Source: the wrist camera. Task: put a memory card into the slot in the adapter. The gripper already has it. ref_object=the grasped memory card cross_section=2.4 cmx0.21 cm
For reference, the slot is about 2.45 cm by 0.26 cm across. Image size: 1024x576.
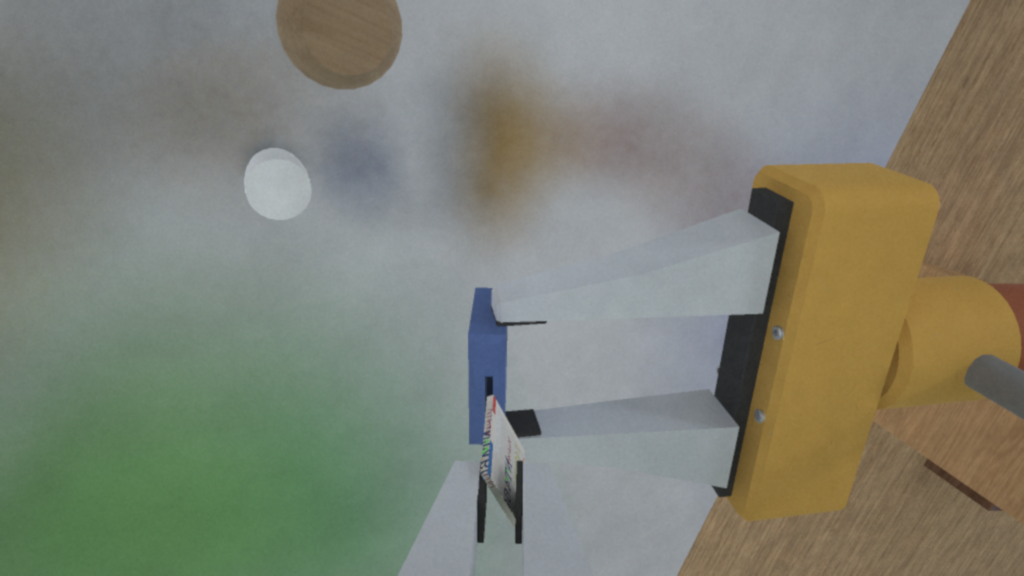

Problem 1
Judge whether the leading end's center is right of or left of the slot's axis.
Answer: right
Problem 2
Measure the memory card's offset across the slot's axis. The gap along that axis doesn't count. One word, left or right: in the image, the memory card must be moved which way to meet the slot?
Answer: left
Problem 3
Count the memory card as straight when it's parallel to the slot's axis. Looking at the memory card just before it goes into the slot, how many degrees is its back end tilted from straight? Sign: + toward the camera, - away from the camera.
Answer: -4°
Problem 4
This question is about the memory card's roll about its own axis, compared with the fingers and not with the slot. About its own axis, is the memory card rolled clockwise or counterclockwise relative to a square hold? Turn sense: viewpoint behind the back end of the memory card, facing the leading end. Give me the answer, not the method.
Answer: counterclockwise
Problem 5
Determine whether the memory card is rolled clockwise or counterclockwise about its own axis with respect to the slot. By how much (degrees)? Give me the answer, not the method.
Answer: 25 degrees counterclockwise
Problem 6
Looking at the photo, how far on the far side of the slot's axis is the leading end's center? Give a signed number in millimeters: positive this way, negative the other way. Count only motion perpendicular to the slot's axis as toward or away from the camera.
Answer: -2.8
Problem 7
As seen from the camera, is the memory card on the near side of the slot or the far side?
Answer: near
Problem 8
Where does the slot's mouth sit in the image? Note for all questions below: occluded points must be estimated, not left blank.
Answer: x=488, y=407
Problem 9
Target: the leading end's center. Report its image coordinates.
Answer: x=506, y=423
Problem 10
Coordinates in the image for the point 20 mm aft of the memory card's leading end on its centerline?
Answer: x=504, y=470
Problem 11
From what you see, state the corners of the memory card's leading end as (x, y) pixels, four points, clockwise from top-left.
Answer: x=487, y=396, x=493, y=394, x=524, y=449, x=518, y=451
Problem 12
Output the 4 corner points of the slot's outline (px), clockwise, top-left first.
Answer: x=485, y=376, x=493, y=376, x=492, y=438, x=484, y=437
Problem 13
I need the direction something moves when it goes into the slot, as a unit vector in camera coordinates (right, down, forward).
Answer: [0.01, -0.42, 0.91]
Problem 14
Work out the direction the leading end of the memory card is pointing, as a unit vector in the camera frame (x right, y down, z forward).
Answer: [0.02, -0.48, 0.88]
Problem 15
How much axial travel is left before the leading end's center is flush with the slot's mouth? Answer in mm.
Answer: 11.8 mm
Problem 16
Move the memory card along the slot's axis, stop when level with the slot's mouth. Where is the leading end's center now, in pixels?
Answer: x=507, y=401
